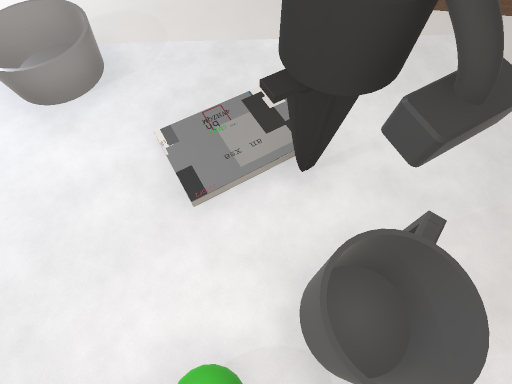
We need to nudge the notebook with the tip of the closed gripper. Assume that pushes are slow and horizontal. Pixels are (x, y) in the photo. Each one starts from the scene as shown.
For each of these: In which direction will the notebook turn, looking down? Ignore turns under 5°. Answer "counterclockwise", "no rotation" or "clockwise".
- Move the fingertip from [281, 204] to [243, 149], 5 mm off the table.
no rotation
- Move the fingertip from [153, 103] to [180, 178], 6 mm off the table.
counterclockwise
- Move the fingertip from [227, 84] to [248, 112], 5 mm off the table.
clockwise
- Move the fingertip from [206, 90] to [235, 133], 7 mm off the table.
no rotation
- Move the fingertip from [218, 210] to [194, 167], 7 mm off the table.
clockwise
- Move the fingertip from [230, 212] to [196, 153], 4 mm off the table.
clockwise
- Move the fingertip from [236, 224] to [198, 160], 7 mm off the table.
clockwise
